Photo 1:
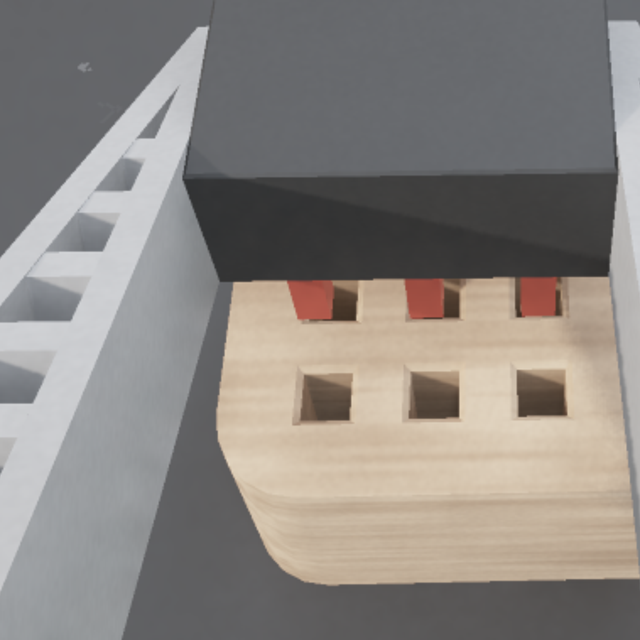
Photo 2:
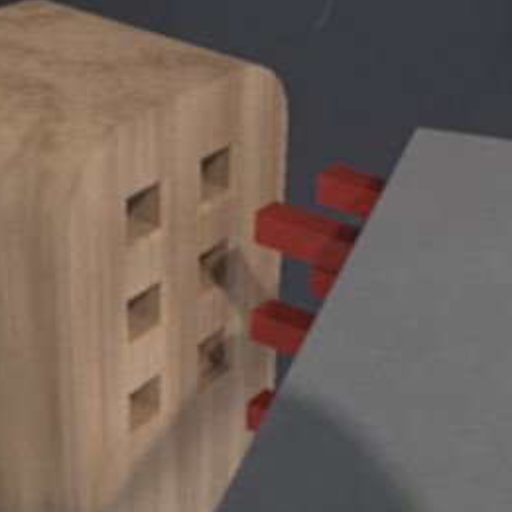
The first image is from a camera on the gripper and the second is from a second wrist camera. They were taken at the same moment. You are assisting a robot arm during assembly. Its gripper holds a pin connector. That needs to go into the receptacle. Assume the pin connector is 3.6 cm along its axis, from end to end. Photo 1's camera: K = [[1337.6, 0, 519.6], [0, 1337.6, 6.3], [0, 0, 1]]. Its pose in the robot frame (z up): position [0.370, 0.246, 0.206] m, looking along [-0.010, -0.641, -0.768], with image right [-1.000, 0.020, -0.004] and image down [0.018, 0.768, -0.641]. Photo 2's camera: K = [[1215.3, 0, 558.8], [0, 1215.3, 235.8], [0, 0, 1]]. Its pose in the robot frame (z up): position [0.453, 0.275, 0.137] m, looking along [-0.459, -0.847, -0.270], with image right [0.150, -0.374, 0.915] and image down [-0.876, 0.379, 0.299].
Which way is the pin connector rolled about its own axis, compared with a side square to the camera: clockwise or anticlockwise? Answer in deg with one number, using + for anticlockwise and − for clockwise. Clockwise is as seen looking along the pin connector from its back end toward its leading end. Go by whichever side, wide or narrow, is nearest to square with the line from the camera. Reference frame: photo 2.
35
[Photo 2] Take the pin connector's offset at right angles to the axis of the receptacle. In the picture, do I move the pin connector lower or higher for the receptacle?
Move it lower in the picture.
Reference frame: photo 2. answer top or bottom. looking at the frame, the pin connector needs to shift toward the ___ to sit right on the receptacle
bottom
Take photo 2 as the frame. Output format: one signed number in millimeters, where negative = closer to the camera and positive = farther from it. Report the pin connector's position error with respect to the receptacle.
4.4
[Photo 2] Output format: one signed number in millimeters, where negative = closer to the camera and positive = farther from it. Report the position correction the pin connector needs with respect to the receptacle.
-4.4
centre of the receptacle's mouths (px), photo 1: (435, 341)
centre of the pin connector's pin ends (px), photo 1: (428, 253)
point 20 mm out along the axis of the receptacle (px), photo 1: (424, 254)
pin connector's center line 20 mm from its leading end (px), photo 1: (417, 153)
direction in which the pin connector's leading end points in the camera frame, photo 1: [0.00, 0.64, 0.77]
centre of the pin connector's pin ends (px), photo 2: (290, 295)
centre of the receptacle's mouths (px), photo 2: (184, 291)
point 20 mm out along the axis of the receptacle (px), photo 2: (340, 349)
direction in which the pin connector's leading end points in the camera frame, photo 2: [-0.92, -0.30, 0.27]
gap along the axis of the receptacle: 10.0 mm
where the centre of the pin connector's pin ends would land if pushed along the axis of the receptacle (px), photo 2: (216, 268)
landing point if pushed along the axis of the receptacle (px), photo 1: (433, 296)
